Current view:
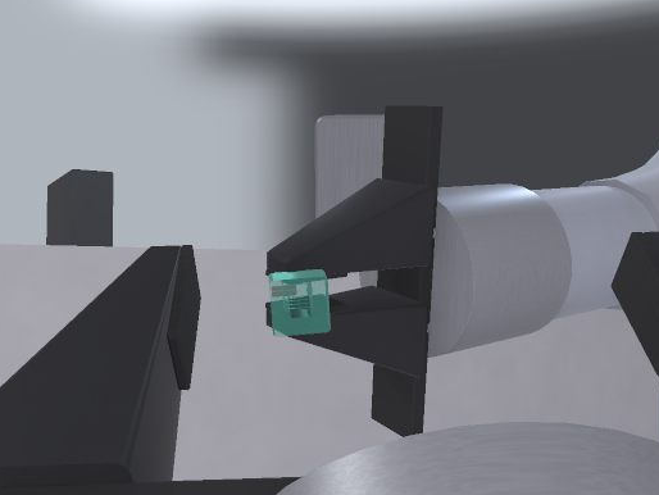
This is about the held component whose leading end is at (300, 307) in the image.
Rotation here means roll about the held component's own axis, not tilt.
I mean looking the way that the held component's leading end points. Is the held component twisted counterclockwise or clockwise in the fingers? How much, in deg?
Clockwise, 5 degrees

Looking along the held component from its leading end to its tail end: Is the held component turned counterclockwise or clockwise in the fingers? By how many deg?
Counterclockwise, 5 degrees

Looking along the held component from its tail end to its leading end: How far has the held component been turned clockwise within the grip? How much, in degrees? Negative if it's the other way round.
5
